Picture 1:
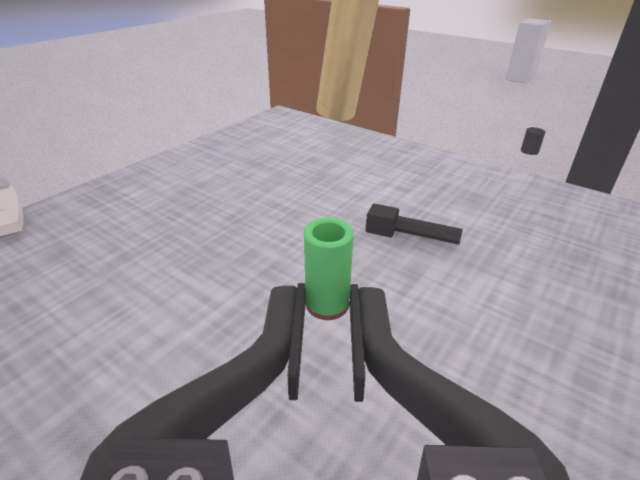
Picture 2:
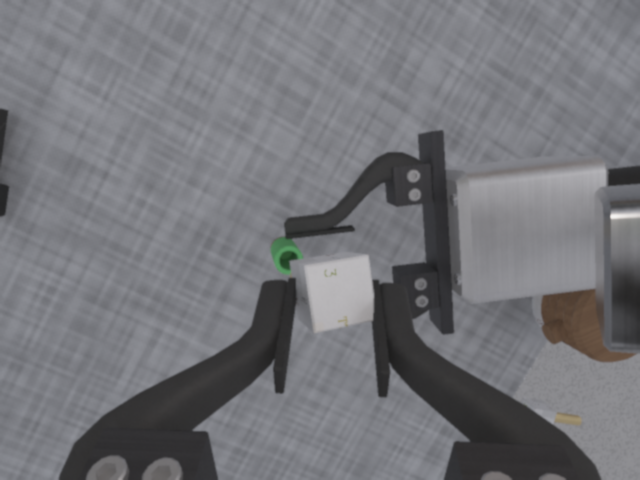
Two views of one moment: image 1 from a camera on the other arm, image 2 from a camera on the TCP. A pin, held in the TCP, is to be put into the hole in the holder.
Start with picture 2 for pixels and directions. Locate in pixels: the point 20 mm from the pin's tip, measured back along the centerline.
(315, 282)

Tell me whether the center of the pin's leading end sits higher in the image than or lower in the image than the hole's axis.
Higher

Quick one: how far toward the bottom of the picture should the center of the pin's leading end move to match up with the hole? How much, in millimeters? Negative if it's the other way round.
+1.1

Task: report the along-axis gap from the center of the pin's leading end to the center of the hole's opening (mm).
30.1 mm

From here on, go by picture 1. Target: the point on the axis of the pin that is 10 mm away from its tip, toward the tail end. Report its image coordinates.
(344, 60)

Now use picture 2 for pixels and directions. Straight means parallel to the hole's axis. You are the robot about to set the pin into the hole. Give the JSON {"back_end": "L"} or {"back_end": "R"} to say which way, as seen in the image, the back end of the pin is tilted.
{"back_end": "R"}

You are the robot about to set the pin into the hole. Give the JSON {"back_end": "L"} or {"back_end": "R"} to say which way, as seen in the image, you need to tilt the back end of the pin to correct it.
{"back_end": "L"}

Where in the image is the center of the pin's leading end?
(301, 275)

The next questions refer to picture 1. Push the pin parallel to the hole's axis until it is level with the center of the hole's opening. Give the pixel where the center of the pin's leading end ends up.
(332, 233)

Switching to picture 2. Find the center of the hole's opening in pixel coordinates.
(289, 260)

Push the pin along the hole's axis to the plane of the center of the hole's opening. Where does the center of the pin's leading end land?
(291, 257)

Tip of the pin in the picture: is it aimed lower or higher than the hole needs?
lower

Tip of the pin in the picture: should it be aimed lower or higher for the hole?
higher

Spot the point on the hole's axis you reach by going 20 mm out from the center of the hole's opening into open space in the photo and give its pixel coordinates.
(294, 272)

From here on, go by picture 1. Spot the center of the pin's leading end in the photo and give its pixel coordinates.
(335, 110)

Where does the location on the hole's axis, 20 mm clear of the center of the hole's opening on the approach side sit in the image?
(329, 155)

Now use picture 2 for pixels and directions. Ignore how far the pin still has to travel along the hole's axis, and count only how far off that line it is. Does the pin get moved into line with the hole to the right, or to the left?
left

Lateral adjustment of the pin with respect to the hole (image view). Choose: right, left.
Left

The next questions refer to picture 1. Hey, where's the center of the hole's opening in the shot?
(328, 230)

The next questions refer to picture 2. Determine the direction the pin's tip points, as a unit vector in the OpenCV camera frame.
[-0.26, -0.01, 0.97]

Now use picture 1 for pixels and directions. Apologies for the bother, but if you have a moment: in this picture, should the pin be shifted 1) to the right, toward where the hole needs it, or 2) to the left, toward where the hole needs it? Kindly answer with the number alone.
2

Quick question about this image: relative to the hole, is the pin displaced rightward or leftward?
It's displaced rightward.
